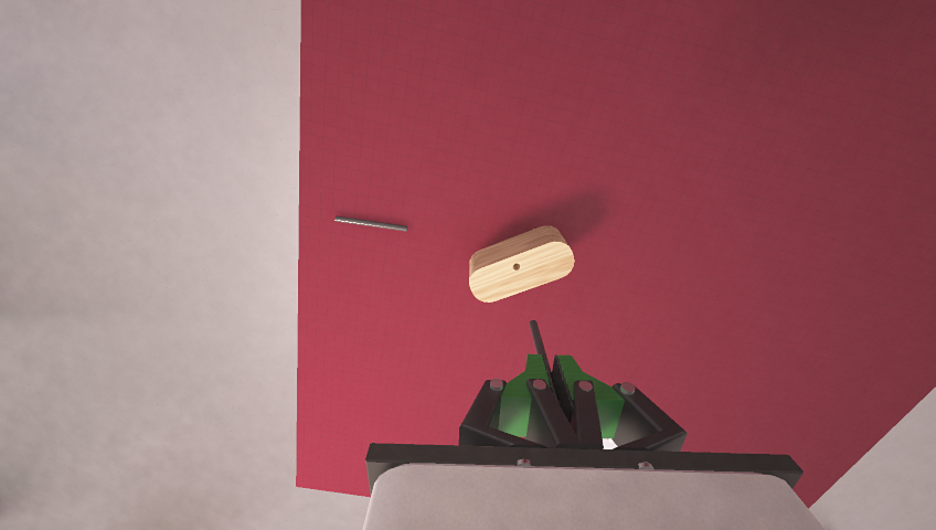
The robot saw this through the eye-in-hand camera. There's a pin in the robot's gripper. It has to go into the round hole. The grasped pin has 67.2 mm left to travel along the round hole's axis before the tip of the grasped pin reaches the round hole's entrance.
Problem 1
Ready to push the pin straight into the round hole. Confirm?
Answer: No. Shift the pin 0.6 mm to the left. Then slide it straight in.
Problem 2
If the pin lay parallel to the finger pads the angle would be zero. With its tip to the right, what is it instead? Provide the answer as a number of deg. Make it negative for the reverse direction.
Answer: 0
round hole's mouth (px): (516, 266)
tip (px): (533, 323)
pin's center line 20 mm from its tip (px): (540, 348)
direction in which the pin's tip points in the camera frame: [0.01, -0.43, 0.90]
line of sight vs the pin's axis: 36°
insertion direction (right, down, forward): [0.01, -0.43, 0.90]
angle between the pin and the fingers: 0°
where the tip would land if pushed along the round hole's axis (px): (517, 266)
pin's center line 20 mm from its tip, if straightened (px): (540, 348)
